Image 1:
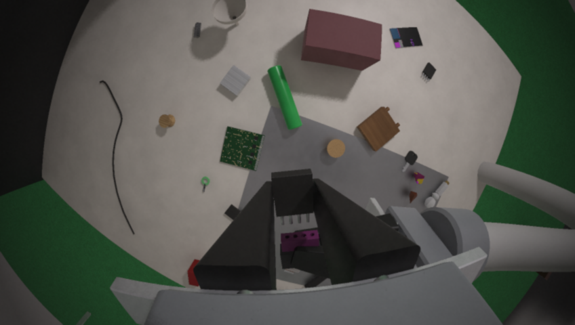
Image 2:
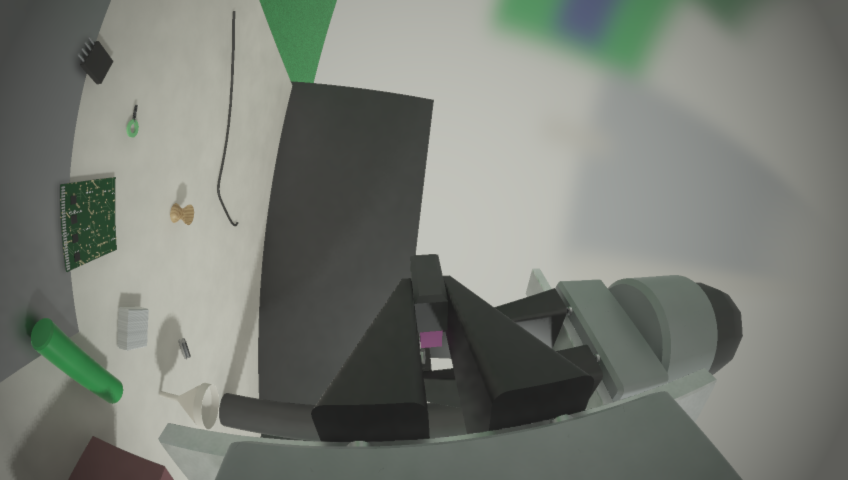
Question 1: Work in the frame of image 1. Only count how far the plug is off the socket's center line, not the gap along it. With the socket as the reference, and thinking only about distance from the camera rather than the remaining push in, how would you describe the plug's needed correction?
Closer to the camera

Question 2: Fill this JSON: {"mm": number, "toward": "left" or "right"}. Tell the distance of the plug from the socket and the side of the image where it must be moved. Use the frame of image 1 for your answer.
{"mm": 1.9, "toward": "right"}
